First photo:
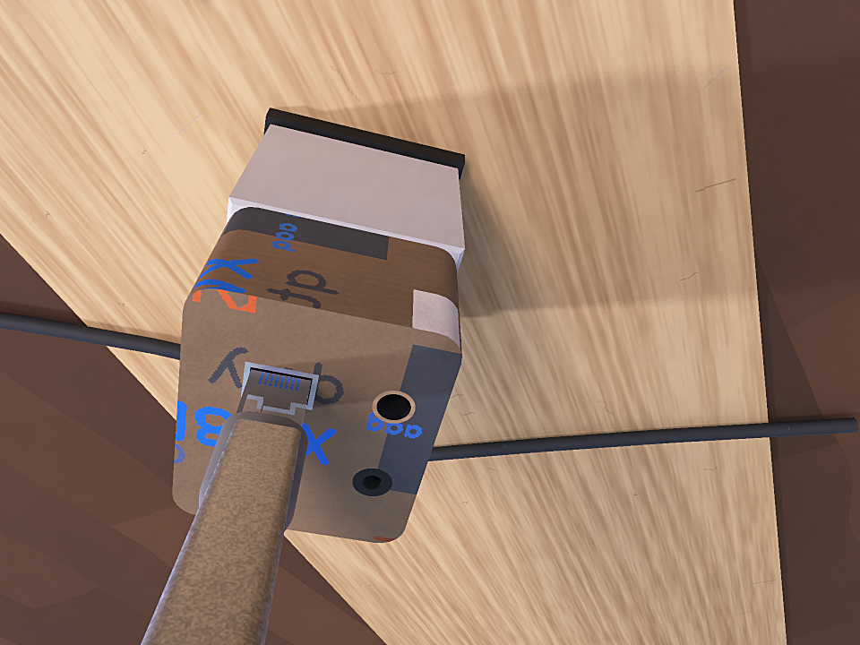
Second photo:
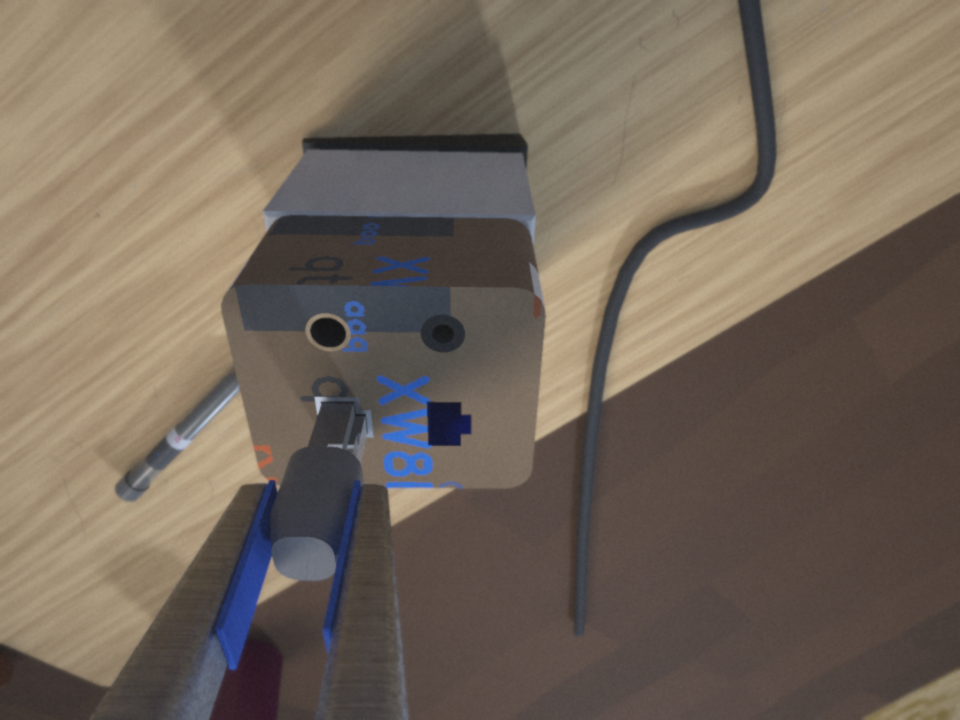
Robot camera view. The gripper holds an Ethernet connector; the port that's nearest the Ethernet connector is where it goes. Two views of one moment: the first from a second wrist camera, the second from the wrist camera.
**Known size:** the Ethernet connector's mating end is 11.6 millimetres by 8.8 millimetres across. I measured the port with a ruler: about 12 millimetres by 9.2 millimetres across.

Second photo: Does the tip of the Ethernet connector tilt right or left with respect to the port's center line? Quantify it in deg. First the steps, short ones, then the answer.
Tip at (340, 423)
30 mm back along its center line: (310, 534)
If it were straight, that would be at (311, 534)
The difference has a component of 0.8 px left
At about 5.81 px/mm, that's 0.8 / 5.81 = 0.1 mm
Its rear end leans asin(0.1 / 30) = 0° that way
So: 0°
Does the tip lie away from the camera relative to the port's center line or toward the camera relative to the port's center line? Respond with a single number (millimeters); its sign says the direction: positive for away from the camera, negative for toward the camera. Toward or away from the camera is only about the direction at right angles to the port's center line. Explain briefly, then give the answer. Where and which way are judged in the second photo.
The second photo: tip at (340, 423), port at (340, 423)
The first photo: tip at (279, 387), port at (279, 386)
Let g be the gap along the axis, d the offset away from the second photo's camera, and s the offset to the right in the second photo
s ≈ 0.1 mm
In the second photo it looks 0.1 mm out along the axis: 0.66 g + 0.75 d = 0.1
In the first photo it looks 0.0 mm across the axis (right is positive): -0.98 d - 0.21 s = 0.0
Solving: g = 0.2 mm, d = 0.0 mm
So: 0.0
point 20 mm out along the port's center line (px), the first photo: (259, 460)
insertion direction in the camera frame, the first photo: [-0.01, -0.56, 0.83]
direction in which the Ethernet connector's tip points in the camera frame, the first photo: [-0.01, -0.56, 0.83]
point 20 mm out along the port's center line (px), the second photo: (322, 491)
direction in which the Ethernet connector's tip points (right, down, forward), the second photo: [-0.01, -0.56, 0.83]
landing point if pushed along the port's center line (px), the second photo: (340, 423)
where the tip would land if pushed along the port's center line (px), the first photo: (279, 386)
